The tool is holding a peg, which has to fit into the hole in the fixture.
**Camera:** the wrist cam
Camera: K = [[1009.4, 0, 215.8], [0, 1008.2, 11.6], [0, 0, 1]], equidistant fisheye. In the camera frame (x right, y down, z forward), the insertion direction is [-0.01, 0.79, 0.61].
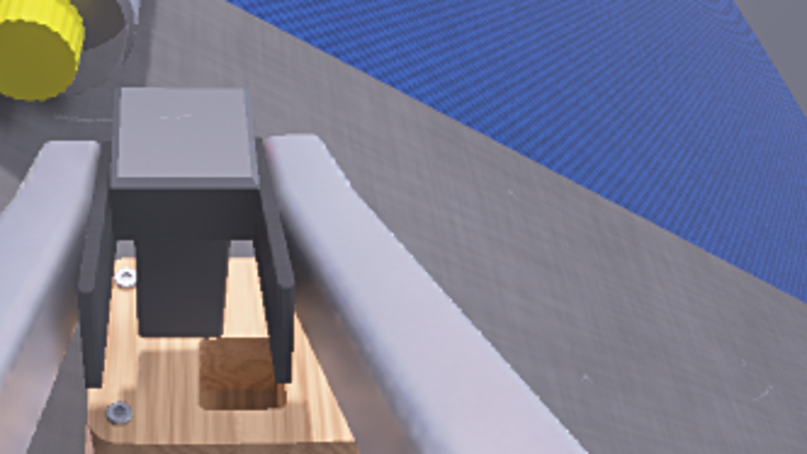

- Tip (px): (179, 303)
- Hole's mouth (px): (241, 373)
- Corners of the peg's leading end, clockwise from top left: (137, 270), (219, 270), (223, 337), (137, 338)
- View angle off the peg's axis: 35.8°
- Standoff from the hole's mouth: 1.57 cm
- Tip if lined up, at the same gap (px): (244, 322)
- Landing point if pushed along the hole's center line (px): (181, 355)

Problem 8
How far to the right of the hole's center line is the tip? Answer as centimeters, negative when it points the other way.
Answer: -1.06

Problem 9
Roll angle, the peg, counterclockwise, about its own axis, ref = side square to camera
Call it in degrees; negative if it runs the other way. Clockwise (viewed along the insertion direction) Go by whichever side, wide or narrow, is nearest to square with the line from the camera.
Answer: 2.1

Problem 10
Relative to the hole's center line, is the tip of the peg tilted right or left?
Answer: Left

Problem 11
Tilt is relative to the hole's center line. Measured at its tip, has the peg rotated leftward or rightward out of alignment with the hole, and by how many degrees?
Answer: Leftward, 1.6°

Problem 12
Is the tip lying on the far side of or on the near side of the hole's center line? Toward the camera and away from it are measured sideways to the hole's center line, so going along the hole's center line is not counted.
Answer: Far side
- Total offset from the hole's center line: 1.12 cm
